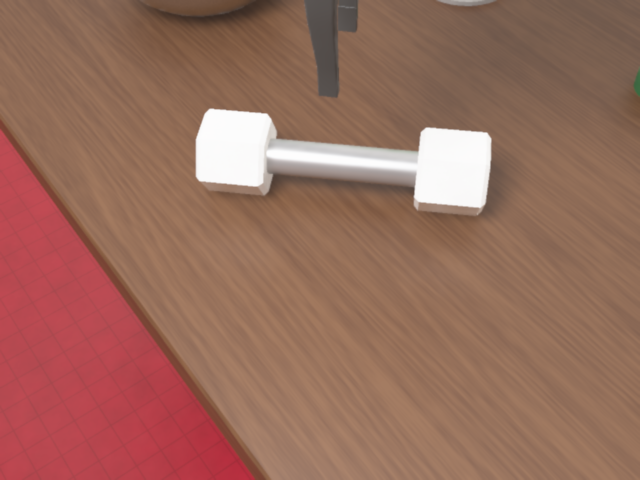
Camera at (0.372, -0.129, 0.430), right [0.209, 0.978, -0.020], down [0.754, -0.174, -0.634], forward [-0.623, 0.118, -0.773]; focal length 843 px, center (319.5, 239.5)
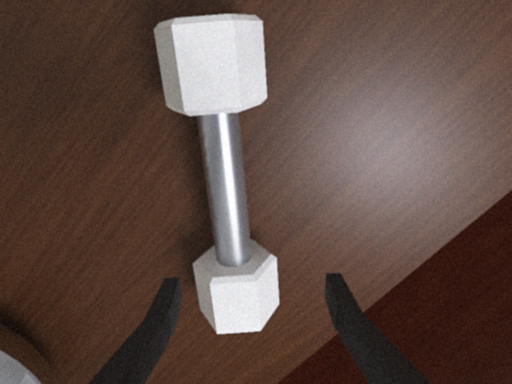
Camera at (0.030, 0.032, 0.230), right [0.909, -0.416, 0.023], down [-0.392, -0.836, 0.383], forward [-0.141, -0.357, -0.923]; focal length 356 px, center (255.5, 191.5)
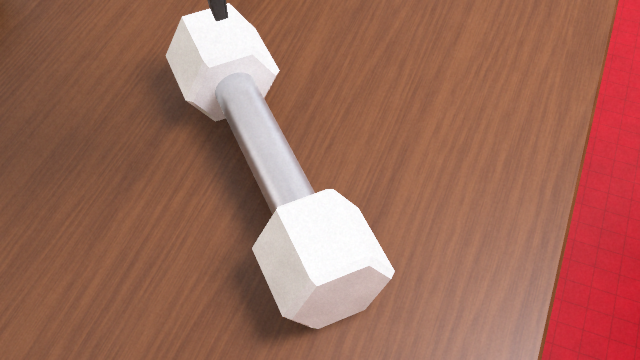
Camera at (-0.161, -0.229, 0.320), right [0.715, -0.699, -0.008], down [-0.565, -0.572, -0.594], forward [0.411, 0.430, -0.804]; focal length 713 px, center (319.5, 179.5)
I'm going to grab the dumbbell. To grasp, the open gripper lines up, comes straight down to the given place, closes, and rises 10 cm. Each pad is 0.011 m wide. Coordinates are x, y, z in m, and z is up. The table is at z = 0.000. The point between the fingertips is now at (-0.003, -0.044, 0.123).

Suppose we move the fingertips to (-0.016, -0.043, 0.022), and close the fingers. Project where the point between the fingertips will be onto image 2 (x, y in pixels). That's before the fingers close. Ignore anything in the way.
(230, 193)

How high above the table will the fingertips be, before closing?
0.022 m

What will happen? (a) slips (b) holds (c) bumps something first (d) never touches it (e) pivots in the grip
b
